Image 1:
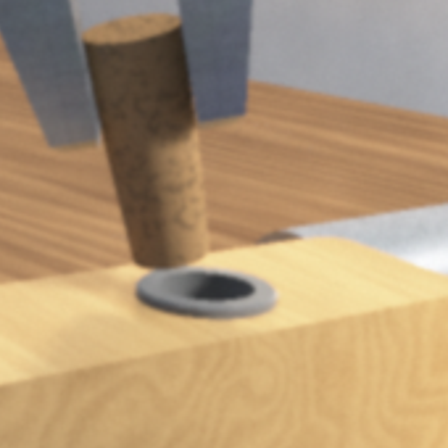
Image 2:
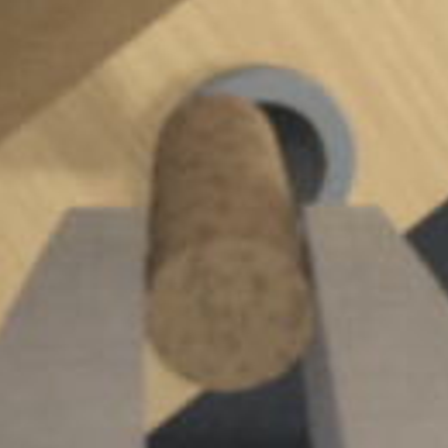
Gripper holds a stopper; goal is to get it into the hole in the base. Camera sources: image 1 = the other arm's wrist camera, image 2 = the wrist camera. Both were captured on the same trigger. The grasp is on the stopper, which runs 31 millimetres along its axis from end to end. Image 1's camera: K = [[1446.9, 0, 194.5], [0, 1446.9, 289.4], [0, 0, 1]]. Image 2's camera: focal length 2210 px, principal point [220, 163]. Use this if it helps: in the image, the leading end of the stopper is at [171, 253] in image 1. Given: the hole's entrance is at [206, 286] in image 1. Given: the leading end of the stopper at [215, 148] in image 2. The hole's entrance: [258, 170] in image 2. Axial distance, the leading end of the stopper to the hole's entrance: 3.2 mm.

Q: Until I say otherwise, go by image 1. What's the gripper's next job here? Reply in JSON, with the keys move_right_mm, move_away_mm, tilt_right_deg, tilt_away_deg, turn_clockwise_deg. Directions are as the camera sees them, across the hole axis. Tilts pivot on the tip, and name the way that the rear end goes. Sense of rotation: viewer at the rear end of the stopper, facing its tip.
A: {"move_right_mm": 5.0, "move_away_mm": -3.2, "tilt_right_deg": 12, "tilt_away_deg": 8, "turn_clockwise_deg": 0}
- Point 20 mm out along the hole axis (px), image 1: [217, 137]
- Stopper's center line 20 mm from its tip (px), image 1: [146, 111]
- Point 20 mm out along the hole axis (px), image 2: [324, 243]
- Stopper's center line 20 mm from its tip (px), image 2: [223, 250]
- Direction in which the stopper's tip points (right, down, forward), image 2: [-0.03, -0.41, 0.91]
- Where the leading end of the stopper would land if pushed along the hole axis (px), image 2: [206, 137]
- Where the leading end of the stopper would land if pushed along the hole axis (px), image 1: [170, 276]
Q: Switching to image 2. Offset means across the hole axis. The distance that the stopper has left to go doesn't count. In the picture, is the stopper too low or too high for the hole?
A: It's too high in the picture.
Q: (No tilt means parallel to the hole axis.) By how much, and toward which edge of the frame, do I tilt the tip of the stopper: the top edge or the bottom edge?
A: 7° toward the bottom edge
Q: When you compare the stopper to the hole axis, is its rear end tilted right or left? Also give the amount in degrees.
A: Left, 13°
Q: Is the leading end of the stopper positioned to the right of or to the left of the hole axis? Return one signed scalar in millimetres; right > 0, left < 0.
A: -4.8
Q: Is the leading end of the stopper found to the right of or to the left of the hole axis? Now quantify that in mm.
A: Left, 4.8 mm
